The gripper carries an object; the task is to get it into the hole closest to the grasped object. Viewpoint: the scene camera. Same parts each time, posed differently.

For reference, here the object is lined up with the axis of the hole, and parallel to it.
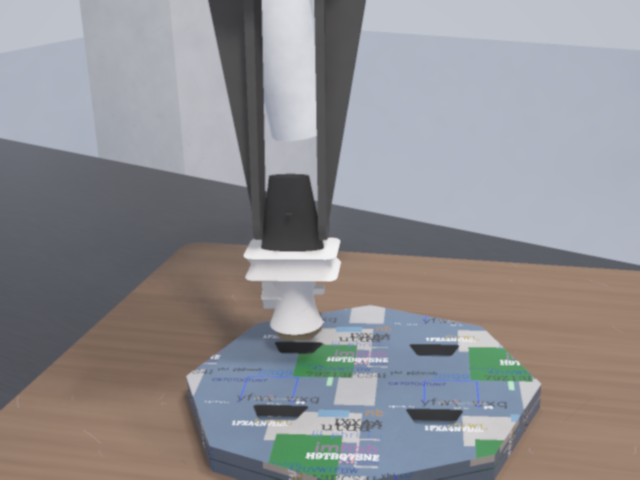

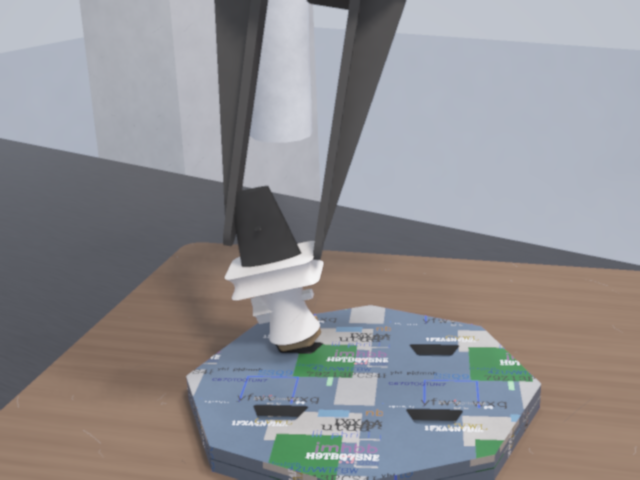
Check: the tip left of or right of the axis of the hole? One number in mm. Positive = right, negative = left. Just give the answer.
0
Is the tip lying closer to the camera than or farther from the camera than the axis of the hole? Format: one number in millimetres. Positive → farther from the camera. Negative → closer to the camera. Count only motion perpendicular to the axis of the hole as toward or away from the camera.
0
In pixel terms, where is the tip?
(297, 342)
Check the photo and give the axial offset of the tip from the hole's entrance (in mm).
2 mm

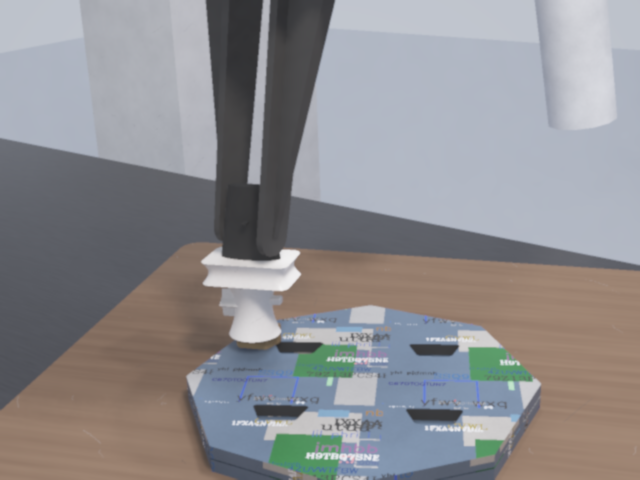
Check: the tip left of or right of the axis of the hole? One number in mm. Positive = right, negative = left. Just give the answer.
-18
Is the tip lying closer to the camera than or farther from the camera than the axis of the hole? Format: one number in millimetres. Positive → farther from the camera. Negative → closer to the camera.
5
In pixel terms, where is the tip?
(255, 344)
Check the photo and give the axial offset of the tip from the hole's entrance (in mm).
1 mm

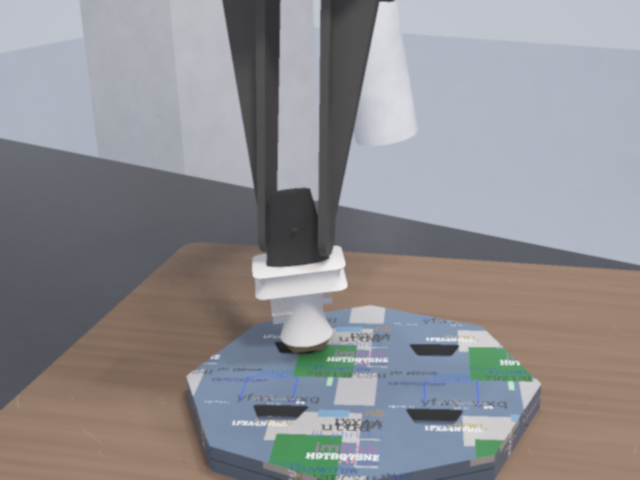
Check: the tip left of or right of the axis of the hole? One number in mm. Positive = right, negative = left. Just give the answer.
5
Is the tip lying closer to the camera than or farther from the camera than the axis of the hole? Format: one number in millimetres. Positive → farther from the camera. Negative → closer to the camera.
0
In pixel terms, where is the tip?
(307, 345)
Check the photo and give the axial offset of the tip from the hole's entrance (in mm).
1 mm
